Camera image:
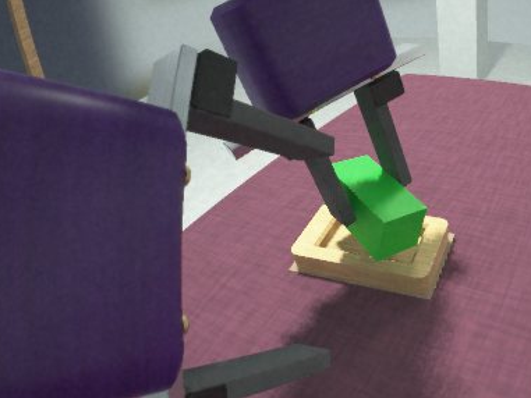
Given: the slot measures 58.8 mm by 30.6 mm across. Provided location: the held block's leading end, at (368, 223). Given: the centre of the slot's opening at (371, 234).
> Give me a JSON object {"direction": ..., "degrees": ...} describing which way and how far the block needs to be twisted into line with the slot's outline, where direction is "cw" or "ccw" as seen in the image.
{"direction": "ccw", "degrees": 33}
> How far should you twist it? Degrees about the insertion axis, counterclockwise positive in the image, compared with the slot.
+33
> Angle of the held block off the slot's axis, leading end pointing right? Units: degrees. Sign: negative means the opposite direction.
-15
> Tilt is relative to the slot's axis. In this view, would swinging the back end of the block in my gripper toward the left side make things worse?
No
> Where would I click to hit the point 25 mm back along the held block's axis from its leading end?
(374, 188)
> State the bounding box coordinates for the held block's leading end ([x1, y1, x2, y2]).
[323, 191, 417, 262]
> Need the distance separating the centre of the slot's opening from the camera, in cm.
24.5 cm
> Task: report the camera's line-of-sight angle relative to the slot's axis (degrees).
49°
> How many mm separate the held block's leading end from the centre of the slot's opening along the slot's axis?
9.0 mm
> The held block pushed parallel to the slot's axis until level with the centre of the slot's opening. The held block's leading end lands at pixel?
(370, 234)
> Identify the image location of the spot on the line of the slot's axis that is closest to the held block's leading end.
(368, 223)
